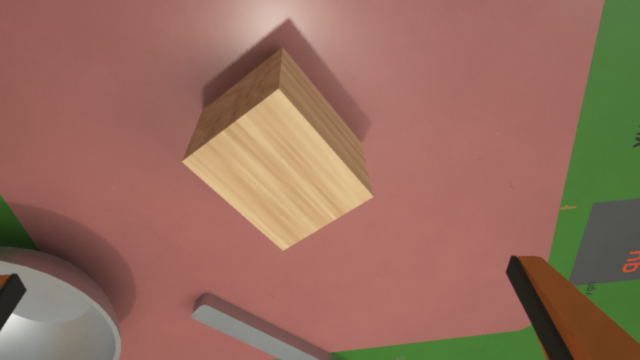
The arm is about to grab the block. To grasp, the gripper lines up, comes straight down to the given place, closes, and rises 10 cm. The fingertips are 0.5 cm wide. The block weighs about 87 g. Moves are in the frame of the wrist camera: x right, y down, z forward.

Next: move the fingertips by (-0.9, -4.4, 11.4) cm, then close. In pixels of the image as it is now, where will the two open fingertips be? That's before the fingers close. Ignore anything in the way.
(164, 134) and (388, 128)

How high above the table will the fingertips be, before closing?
0.9 cm

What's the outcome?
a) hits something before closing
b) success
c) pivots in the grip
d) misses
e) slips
b
